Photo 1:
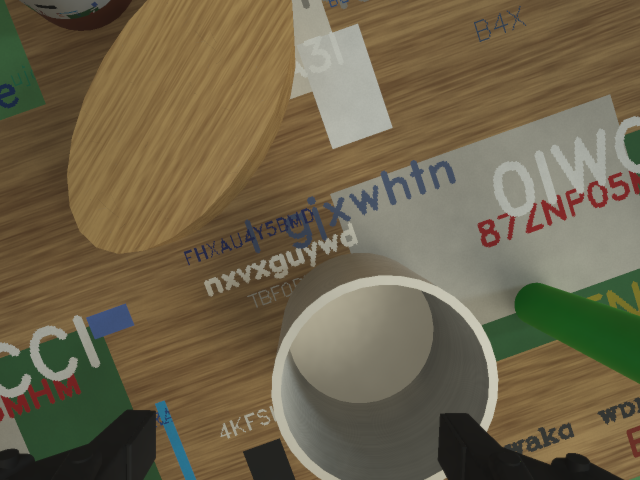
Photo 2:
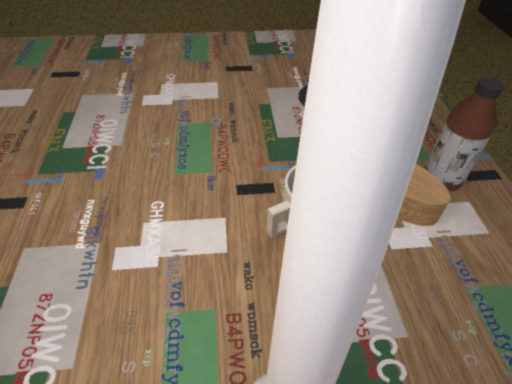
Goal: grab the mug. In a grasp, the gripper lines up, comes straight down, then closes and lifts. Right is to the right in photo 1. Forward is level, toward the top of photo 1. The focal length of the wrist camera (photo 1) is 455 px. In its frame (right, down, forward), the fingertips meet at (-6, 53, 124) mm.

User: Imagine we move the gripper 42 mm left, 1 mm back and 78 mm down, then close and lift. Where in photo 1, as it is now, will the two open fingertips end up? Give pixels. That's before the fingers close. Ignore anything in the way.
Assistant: (116, 348) and (293, 351)

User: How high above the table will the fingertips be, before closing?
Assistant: 45 mm

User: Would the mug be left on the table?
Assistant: No.

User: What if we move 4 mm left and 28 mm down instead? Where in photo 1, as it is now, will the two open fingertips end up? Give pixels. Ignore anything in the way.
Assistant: (170, 391) and (401, 394)

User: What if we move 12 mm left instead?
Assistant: (111, 435) and (396, 437)
